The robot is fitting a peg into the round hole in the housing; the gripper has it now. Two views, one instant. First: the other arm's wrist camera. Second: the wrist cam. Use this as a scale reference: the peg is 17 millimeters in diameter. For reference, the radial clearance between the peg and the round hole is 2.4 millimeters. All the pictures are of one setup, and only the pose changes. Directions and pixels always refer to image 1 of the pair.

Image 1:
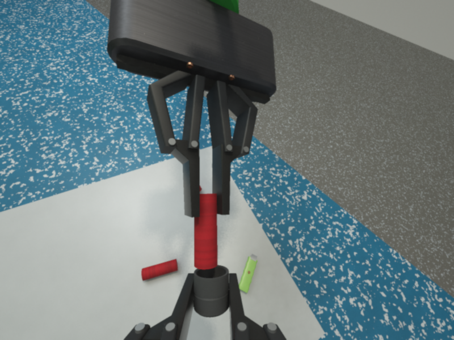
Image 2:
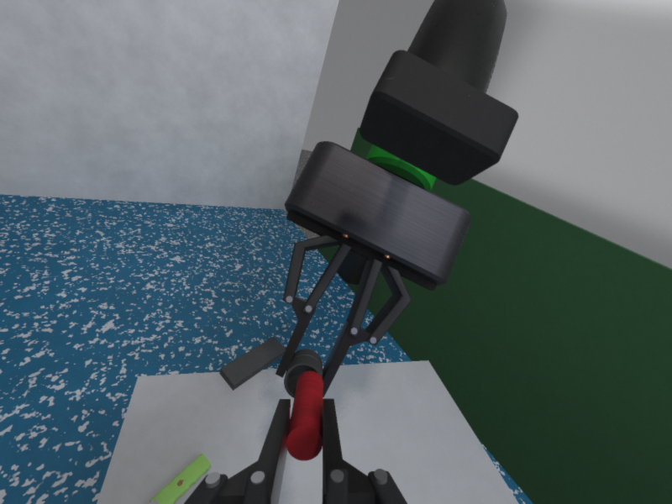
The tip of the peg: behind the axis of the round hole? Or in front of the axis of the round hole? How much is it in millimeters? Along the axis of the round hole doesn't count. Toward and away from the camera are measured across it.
3.7 mm in front
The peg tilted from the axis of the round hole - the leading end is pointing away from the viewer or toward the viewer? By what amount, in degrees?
0 degrees

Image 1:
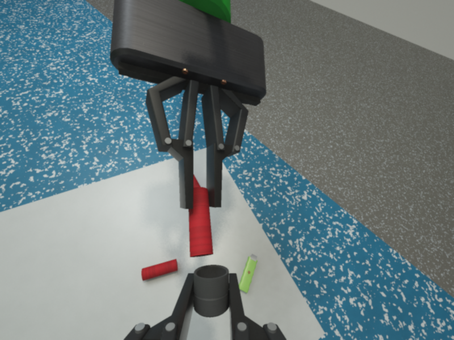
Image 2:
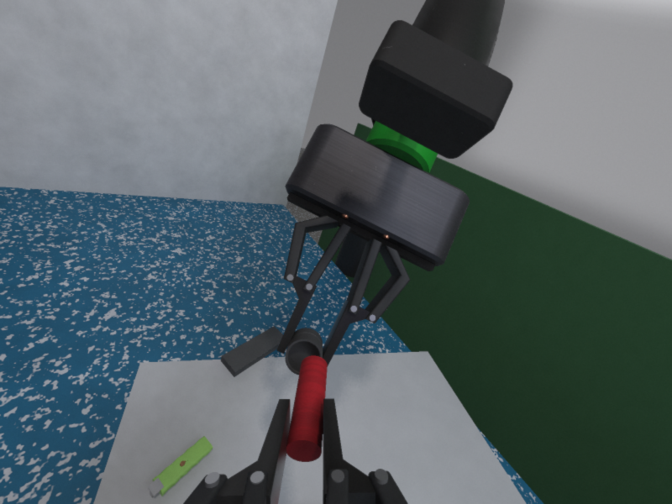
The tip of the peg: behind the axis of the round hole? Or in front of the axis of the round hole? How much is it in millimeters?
2.9 mm in front
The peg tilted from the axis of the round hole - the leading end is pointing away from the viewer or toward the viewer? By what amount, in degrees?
21 degrees toward

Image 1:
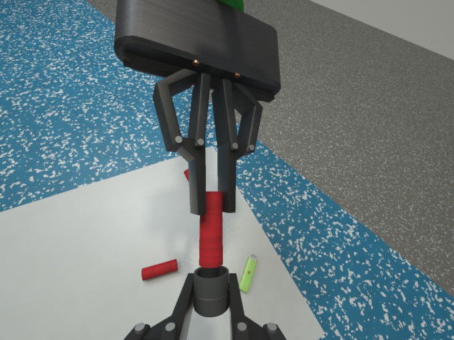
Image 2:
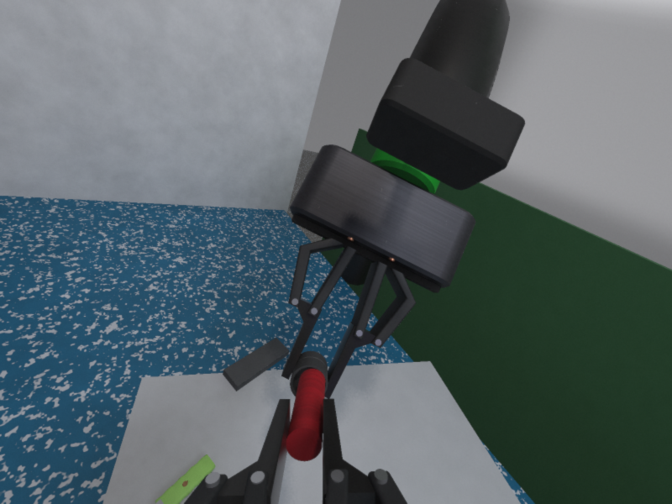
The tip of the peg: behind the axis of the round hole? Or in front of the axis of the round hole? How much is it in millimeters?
6.3 mm in front
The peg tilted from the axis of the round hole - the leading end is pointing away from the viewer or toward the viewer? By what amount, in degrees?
3 degrees toward
